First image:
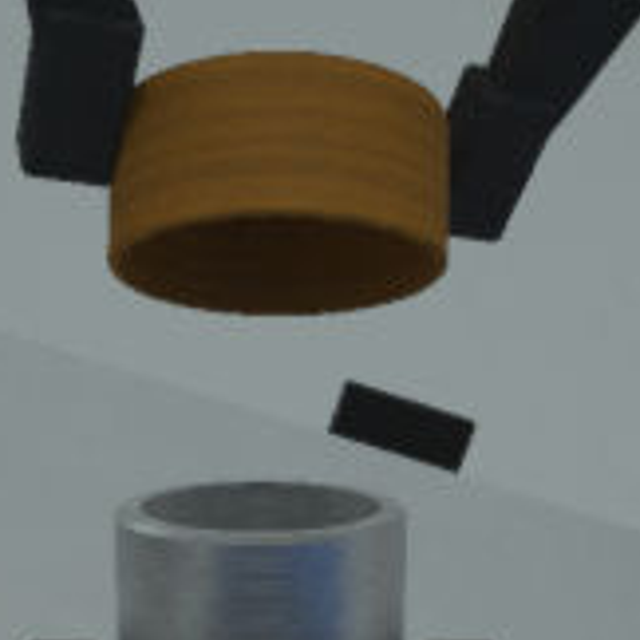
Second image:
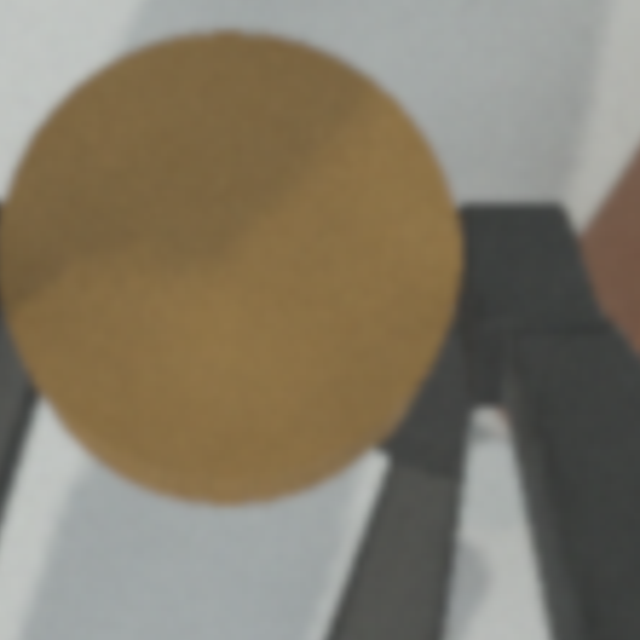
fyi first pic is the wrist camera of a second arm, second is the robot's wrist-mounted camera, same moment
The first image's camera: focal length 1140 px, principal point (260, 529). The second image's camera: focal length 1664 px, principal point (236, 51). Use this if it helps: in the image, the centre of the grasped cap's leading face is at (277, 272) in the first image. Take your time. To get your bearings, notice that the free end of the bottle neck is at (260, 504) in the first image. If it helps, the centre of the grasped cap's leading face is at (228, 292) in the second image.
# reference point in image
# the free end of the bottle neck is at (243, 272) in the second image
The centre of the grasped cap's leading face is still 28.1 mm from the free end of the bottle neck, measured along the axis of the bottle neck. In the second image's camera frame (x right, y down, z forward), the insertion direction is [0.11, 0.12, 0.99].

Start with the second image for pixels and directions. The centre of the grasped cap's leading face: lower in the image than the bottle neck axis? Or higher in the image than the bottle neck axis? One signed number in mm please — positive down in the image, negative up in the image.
1.6

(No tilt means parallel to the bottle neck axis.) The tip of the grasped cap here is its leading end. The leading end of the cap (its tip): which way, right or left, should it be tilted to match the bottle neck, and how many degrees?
Right, 6°

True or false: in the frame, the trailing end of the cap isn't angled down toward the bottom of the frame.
True

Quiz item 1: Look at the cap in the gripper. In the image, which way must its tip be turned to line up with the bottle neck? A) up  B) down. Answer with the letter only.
A
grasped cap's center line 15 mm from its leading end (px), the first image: (278, 148)
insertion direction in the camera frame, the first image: [0.00, 0.97, 0.22]
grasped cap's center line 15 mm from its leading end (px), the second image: (228, 247)
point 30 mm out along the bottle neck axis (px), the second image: (209, 275)
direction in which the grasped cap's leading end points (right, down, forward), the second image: [-0.01, 0.39, 0.92]
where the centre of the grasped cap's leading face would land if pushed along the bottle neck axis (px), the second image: (256, 286)
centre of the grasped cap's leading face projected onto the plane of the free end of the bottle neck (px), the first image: (276, 506)
